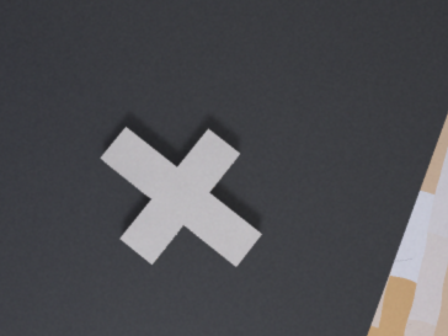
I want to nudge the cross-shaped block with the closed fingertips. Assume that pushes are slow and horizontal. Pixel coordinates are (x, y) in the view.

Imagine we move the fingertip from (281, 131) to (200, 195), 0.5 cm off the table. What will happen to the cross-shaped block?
It slides along with almost no turn.
